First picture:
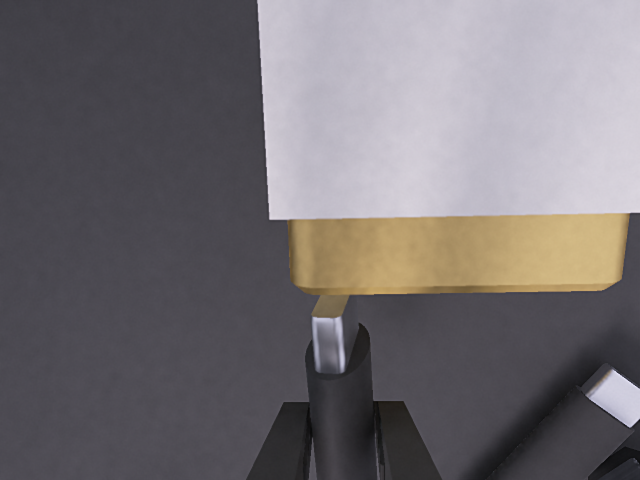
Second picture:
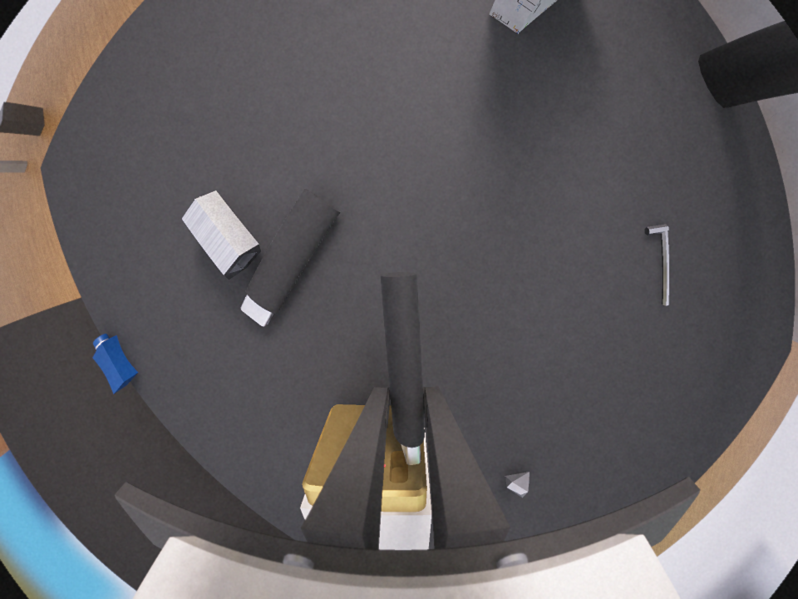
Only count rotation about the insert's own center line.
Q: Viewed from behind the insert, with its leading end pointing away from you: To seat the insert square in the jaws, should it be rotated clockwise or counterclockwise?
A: clockwise

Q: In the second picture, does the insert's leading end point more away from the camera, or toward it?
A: away

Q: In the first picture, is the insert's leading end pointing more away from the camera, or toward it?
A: toward
